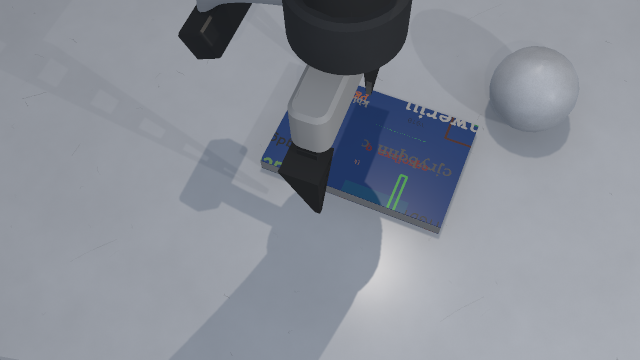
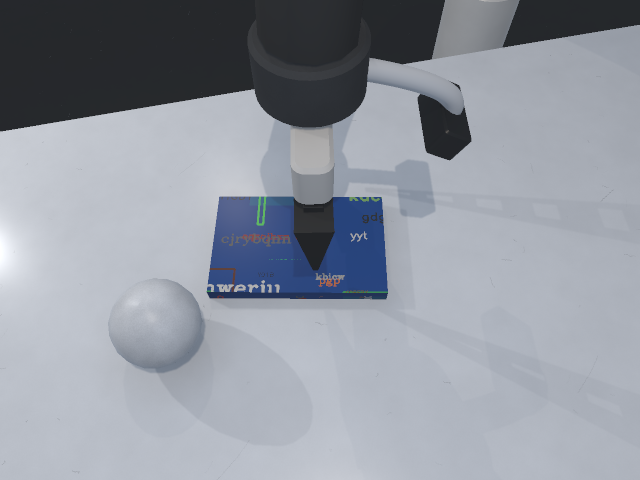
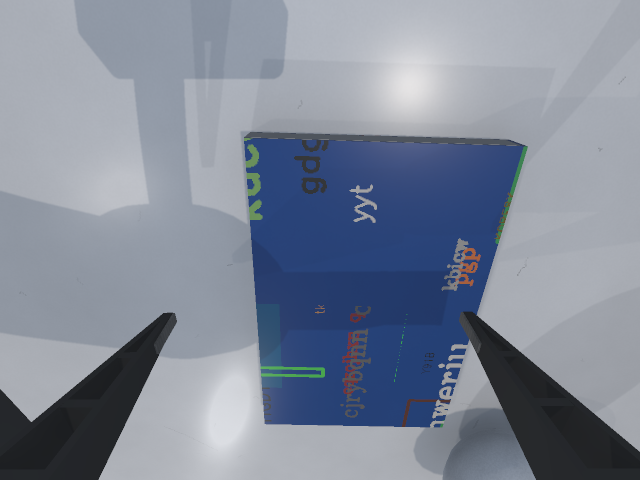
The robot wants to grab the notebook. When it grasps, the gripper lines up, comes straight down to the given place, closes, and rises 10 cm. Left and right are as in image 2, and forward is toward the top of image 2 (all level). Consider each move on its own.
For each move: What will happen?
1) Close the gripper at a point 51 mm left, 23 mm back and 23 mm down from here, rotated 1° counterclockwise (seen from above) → It's held firmly, and lifts cleanly.
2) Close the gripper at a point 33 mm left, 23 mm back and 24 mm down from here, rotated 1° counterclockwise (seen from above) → It's held firmly, and lifts cleanly.
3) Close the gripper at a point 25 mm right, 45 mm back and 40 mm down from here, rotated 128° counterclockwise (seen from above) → A finger hits the table on the way in.
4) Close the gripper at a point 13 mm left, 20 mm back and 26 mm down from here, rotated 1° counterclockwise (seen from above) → It's held firmly, and lifts cleanly.
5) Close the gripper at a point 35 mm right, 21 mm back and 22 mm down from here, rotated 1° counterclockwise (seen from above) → It's held firmly, and lifts cleanly.
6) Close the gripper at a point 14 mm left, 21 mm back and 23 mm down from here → It's held firmly, and lifts cleanly.
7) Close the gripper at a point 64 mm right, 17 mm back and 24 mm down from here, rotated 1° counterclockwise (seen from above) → A finger catches its edge, and pushes it aside.
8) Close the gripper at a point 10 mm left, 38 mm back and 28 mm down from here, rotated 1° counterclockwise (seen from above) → A finger hits the notebook on the way in.
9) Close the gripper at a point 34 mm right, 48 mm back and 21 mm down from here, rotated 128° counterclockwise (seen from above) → It slips out as the fingers close.
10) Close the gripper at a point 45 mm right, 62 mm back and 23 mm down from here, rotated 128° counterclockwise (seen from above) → It slips out as the fingers close.
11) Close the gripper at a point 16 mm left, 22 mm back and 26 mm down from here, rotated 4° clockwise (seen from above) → It's held firmly, and lifts cleanly.
